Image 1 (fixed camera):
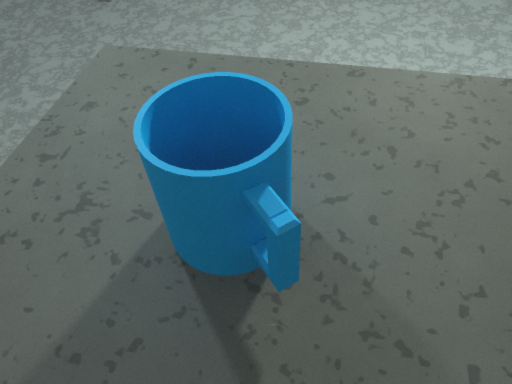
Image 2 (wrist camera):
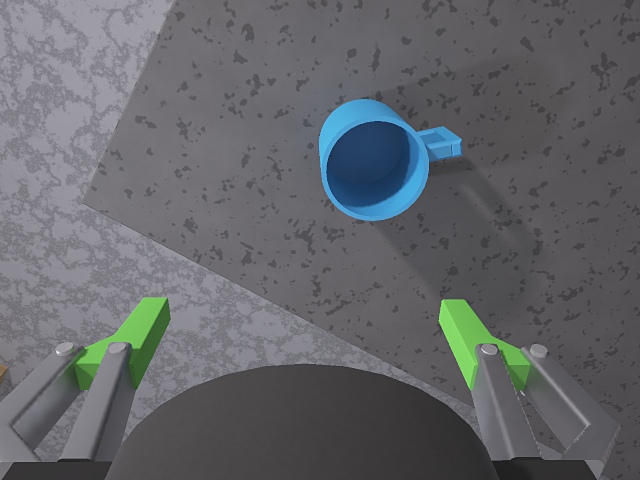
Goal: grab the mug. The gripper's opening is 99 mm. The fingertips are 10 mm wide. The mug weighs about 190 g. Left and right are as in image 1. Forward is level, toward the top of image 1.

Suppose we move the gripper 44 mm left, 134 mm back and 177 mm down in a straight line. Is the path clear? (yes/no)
yes
